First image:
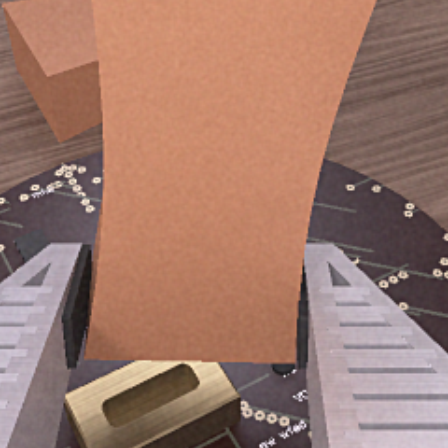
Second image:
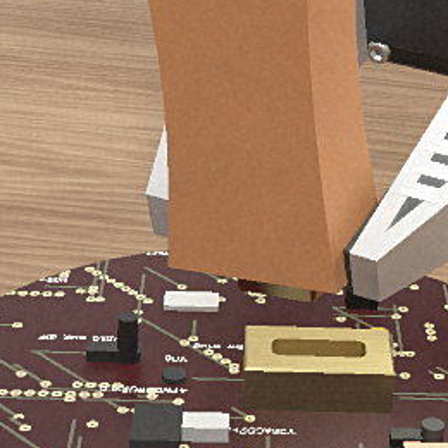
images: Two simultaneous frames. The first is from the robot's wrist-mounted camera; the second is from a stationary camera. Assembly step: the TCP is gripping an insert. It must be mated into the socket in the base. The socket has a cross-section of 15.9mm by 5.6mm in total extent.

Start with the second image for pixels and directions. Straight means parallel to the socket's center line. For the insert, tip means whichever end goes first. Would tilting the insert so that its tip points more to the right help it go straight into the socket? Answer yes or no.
no
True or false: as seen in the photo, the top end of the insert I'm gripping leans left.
True
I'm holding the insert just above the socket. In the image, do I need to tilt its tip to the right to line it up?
No
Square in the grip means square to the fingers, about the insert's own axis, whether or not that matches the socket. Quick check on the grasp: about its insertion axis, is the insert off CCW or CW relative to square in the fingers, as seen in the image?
CCW
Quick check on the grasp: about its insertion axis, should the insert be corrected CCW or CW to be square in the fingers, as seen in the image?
CW
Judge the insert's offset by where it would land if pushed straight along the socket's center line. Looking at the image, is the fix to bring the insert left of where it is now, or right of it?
The fix is to bring it right.
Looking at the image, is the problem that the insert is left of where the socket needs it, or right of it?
It's left of it.
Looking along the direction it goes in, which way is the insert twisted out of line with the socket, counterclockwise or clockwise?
It's twisted 27° clockwise out of line.
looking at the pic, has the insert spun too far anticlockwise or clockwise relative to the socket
clockwise
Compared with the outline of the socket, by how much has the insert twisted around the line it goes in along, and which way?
Clockwise, 27°.
